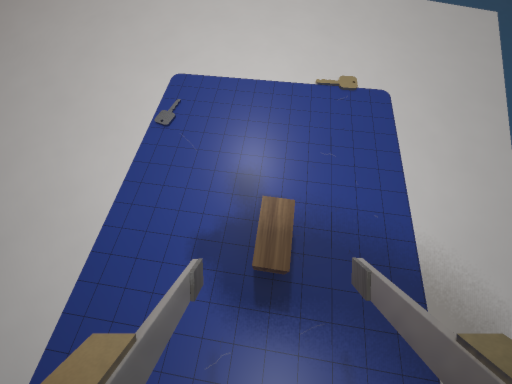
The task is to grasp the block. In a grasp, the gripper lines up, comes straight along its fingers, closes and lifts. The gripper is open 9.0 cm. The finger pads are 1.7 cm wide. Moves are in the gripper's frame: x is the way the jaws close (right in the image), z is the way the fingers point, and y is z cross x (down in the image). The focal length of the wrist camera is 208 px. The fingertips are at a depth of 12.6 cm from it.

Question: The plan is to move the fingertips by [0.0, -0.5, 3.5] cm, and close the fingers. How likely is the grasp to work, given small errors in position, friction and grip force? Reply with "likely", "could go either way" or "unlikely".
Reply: could go either way

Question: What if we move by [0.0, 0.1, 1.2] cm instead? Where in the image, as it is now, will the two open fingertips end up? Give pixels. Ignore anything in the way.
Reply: [208, 264] and [343, 263]

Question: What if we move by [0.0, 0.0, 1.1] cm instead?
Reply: [207, 263] and [344, 262]

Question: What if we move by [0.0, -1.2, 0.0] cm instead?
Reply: [202, 252] and [352, 251]

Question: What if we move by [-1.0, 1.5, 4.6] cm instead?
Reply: [206, 263] and [313, 262]

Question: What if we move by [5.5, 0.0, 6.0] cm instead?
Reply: [282, 239] and [383, 238]

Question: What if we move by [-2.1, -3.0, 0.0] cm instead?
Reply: [166, 223] and [316, 222]

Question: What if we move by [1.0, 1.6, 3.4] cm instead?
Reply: [229, 269] and [345, 269]

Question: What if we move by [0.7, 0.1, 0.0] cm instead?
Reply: [214, 272] and [363, 272]
